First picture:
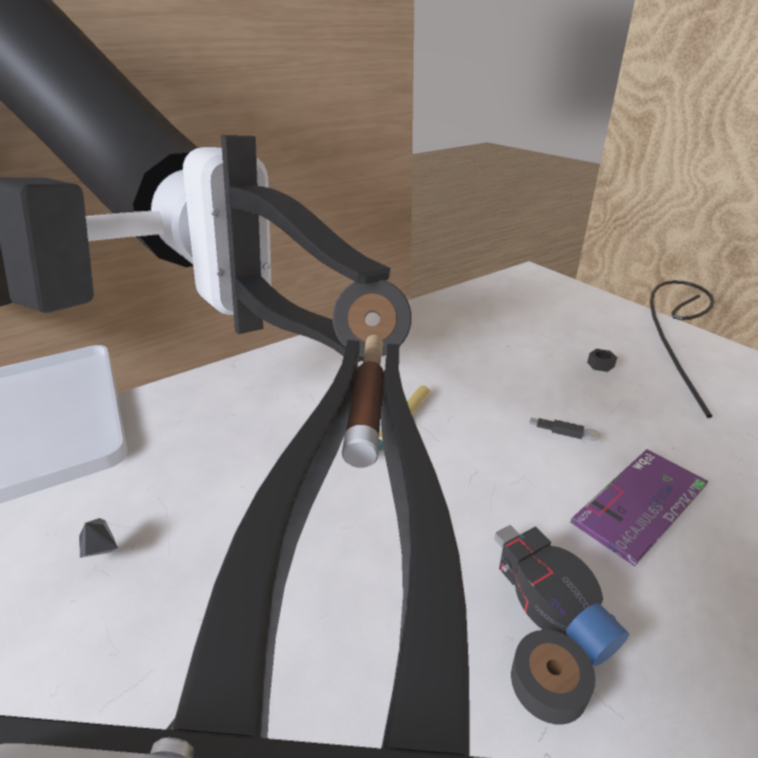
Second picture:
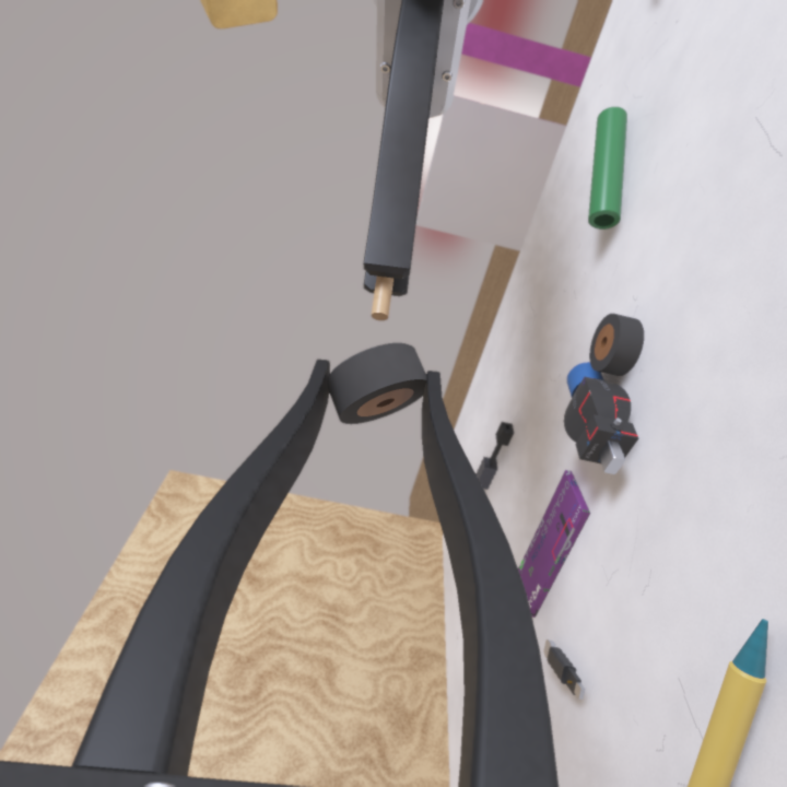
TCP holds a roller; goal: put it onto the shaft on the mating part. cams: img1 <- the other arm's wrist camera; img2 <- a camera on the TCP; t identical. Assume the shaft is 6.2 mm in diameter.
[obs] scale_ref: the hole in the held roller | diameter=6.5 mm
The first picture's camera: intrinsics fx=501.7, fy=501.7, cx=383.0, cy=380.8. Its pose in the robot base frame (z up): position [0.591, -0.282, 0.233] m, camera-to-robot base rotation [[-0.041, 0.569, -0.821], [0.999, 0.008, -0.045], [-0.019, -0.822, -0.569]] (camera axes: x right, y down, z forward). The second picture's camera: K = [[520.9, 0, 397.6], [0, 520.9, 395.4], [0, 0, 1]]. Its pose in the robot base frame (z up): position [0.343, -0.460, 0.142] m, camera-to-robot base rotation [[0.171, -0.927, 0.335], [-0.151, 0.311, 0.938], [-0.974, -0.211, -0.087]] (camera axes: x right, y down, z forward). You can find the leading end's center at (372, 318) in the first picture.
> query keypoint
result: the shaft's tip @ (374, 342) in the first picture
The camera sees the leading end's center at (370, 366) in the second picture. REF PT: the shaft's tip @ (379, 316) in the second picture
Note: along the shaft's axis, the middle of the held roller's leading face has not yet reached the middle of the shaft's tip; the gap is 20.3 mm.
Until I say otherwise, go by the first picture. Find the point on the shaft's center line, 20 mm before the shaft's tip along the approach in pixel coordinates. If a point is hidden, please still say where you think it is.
(377, 320)

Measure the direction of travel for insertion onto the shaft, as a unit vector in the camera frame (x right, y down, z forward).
[-0.04, 0.52, -0.85]

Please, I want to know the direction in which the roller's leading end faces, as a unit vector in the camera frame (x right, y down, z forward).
[0.01, 0.06, -1.00]

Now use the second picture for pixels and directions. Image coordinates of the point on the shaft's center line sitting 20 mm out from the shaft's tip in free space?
(372, 368)

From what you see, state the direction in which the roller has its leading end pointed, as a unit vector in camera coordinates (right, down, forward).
[-0.37, -0.88, 0.29]

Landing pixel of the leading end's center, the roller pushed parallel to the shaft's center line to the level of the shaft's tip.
(378, 313)

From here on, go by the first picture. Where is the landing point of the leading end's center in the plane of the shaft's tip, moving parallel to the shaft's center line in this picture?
(368, 340)

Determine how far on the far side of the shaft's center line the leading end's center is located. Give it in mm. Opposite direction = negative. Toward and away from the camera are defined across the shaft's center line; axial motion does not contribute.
-0.5

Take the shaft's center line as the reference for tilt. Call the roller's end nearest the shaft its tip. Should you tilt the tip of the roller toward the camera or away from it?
away

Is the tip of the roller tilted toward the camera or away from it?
toward
